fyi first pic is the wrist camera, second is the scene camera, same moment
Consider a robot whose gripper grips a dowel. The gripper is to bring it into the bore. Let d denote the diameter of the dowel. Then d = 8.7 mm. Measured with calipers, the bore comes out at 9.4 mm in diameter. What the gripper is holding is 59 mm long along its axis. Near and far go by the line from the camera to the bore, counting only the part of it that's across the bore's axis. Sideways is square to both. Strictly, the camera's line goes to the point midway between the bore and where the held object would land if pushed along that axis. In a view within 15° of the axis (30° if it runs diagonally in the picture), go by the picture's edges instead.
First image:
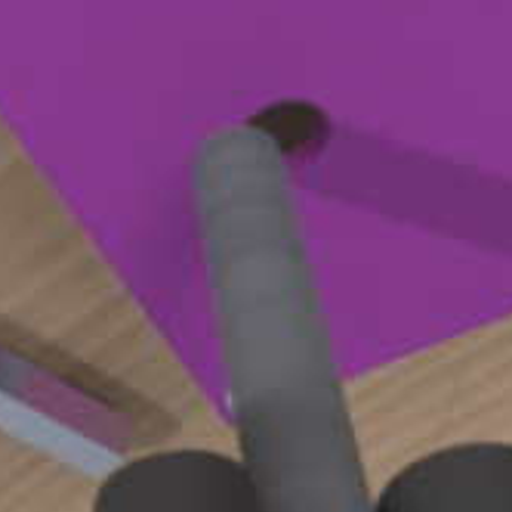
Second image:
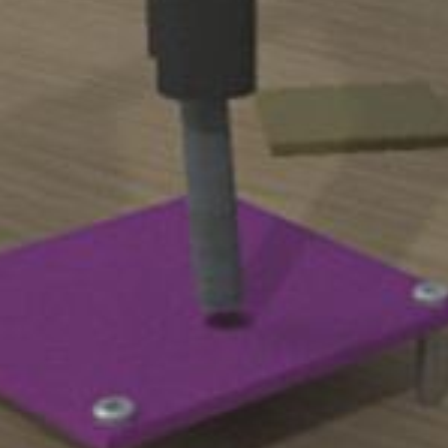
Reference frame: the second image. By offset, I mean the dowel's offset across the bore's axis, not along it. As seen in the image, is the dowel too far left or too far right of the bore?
Too far left
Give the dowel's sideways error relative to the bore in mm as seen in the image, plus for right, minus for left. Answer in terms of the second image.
-2 mm
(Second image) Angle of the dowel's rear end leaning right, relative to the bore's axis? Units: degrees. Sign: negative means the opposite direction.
-4
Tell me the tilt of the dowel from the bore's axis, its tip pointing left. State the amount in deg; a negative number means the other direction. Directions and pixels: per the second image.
-4
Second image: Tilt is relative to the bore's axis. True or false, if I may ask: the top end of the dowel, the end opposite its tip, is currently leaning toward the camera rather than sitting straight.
True
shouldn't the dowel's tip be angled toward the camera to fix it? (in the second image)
yes
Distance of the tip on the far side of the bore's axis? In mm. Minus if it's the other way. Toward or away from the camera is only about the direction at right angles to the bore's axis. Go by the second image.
-7
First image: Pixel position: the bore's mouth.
(284, 140)
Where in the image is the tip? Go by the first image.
(236, 164)
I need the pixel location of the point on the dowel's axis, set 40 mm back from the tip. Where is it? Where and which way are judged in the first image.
(300, 461)
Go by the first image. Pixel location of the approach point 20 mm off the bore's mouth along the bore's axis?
(327, 271)
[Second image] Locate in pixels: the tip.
(220, 300)
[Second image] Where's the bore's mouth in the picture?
(231, 320)
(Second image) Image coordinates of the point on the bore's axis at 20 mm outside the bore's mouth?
(230, 220)
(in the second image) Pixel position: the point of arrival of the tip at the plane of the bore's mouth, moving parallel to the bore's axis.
(220, 336)
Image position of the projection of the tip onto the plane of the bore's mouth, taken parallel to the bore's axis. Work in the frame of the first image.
(223, 120)
